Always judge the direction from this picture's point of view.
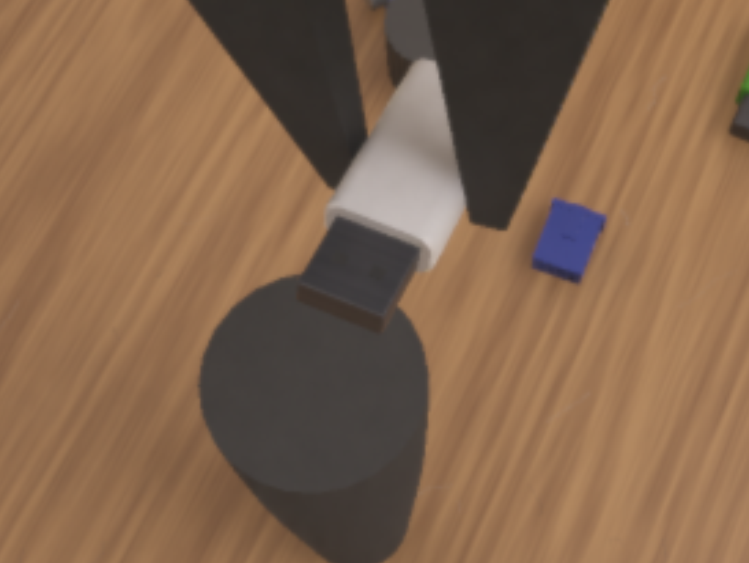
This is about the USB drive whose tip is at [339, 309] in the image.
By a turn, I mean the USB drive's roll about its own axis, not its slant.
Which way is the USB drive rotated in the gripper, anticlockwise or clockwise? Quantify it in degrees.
12 deg clockwise

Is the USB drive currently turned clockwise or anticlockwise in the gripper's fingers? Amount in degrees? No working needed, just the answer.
12 deg clockwise
